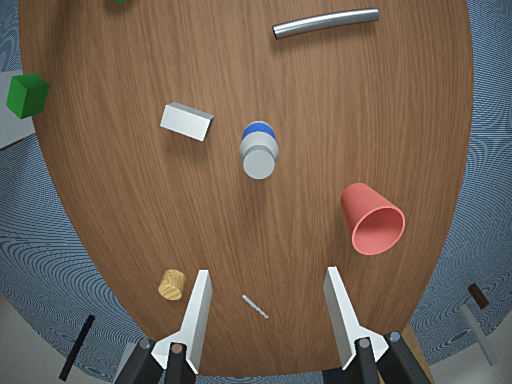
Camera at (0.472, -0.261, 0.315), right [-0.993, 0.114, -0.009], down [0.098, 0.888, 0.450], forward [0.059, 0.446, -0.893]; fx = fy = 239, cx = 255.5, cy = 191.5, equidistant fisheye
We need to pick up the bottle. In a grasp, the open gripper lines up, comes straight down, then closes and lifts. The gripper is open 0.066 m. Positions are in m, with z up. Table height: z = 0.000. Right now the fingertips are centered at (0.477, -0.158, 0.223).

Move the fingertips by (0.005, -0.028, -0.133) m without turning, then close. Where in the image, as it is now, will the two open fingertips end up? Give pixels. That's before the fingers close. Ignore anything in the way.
(222, 159) and (289, 157)

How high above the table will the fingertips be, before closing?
0.091 m

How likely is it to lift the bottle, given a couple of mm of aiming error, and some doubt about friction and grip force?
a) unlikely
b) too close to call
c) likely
c

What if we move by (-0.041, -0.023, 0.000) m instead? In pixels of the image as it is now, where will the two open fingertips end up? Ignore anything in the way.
(280, 245) and (396, 238)

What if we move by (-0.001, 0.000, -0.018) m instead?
(215, 260) and (320, 258)

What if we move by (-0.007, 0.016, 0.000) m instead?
(227, 297) and (333, 293)

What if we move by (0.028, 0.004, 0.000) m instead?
(168, 284) and (277, 287)
